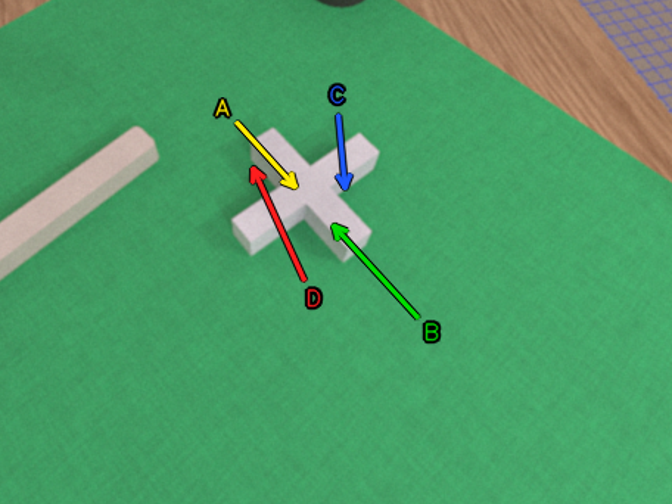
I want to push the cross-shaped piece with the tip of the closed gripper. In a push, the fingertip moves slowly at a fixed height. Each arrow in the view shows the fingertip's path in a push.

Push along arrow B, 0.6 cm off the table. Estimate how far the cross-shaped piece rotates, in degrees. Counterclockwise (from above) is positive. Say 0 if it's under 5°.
0
